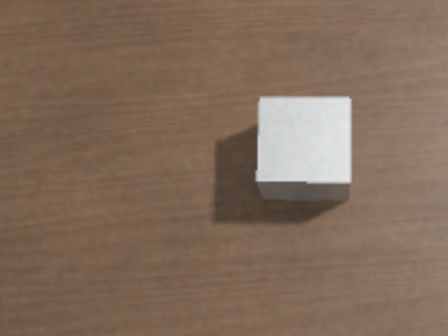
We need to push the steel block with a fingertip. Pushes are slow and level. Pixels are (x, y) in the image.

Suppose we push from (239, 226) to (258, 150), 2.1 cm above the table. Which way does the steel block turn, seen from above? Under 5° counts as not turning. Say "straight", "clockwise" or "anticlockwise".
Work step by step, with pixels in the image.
In the image, it goes mostly up.
The center of mass is at (305, 150).
The push's line passes left of the center of mass.
Pushing up, left of the center of mass, turns it clockwise.
Answer: clockwise
